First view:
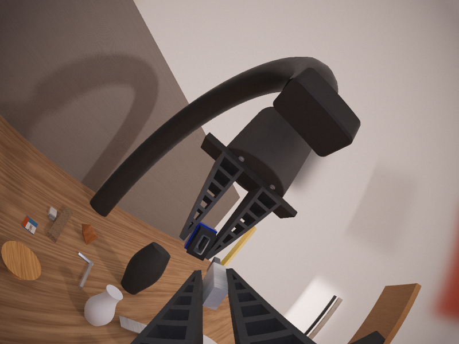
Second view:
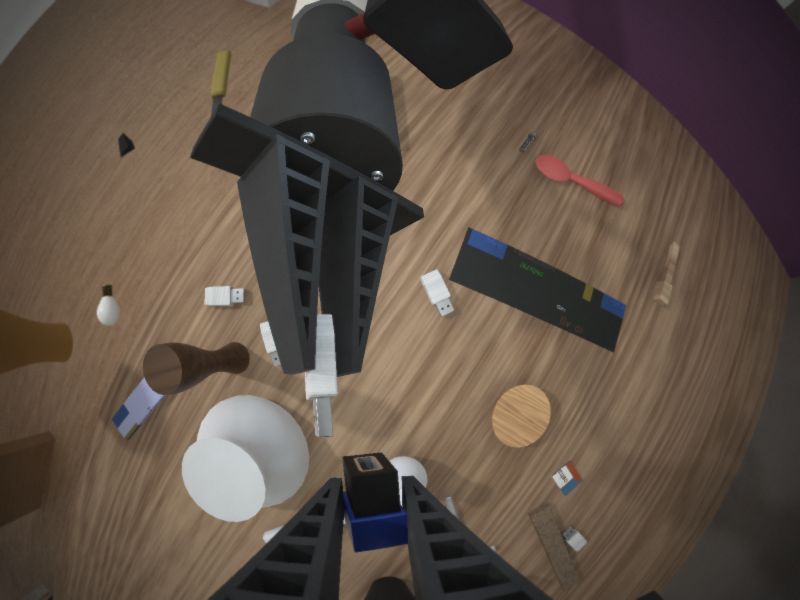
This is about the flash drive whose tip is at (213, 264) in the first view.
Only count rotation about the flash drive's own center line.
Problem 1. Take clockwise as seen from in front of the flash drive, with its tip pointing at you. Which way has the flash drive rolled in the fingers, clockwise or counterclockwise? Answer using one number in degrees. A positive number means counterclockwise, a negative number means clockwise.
30

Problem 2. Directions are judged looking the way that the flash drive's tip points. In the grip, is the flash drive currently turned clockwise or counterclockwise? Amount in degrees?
Clockwise, 30°

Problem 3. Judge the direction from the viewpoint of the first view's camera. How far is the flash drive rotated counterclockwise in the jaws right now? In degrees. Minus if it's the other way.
-30
